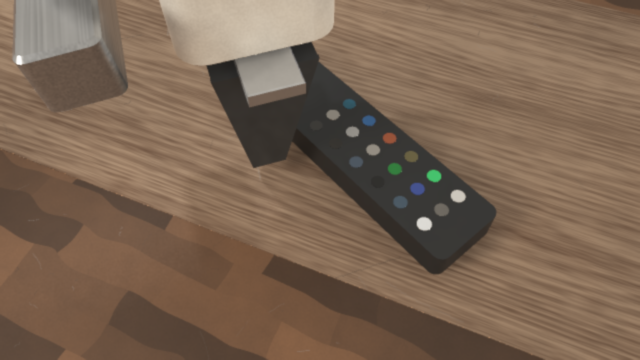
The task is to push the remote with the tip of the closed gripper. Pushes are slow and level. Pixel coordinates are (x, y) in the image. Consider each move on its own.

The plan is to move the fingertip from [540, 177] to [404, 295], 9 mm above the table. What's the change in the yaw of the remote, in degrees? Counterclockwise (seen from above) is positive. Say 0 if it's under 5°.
-35

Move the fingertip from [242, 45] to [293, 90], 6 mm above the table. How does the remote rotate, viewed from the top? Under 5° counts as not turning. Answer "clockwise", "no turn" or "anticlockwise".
no turn

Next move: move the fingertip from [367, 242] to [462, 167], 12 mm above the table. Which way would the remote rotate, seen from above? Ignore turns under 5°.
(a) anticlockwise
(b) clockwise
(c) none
a

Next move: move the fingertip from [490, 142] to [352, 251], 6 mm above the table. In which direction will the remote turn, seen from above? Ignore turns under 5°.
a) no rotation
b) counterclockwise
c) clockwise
c

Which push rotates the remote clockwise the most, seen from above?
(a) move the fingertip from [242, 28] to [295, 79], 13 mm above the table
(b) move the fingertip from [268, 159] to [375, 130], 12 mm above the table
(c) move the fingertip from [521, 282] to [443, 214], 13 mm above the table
(b)

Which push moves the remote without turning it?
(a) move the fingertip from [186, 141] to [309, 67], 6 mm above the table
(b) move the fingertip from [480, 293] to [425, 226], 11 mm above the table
(b)

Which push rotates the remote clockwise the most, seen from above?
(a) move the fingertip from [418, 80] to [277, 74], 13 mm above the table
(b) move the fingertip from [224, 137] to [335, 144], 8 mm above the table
(b)

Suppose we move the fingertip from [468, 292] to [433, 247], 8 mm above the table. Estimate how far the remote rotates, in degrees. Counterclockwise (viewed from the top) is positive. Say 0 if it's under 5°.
0

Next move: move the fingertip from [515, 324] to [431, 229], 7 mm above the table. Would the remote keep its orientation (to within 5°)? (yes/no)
yes
